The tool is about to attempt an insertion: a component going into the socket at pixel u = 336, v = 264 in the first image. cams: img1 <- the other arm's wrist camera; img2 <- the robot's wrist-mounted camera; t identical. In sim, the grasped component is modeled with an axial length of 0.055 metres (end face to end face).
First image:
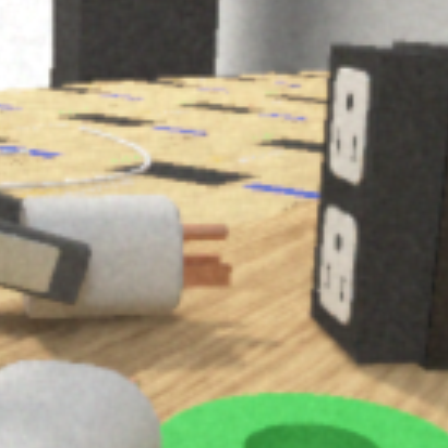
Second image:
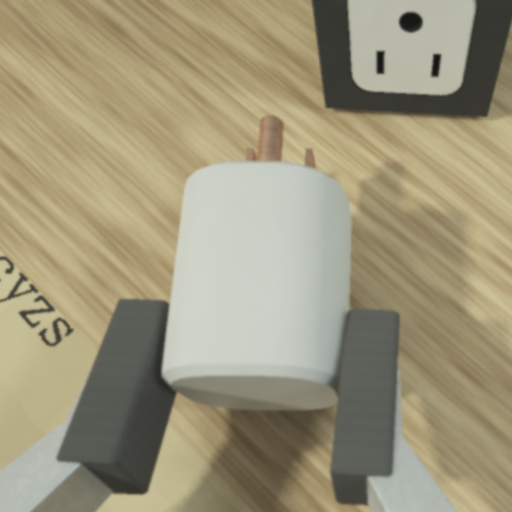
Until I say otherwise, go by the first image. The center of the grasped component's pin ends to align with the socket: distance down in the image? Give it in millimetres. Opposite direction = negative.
+3.2
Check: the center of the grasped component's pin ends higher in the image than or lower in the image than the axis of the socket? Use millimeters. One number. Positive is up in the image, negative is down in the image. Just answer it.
+3.2
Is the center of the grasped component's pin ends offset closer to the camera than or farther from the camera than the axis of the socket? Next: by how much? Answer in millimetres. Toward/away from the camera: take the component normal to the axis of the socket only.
Farther, 27.0 mm
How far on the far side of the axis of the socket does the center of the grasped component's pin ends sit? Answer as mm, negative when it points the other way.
+27.0
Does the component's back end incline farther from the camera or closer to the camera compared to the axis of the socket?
Closer
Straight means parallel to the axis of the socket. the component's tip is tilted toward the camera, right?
no
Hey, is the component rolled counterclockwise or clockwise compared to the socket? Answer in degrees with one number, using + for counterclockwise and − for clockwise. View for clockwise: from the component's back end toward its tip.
+1
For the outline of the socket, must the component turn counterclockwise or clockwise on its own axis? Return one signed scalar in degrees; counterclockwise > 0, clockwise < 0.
-1
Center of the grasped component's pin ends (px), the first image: (225, 252)
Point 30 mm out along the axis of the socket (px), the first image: (225, 263)
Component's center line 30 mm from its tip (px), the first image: (119, 254)
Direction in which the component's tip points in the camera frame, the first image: [0.95, -0.02, 0.33]
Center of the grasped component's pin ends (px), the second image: (277, 140)
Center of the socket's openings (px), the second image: (409, 45)
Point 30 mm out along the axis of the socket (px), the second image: (404, 161)
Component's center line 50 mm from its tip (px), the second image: (261, 367)
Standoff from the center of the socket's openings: 24.0 mm
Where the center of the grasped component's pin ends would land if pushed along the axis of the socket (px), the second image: (289, 51)
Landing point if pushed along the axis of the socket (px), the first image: (306, 252)
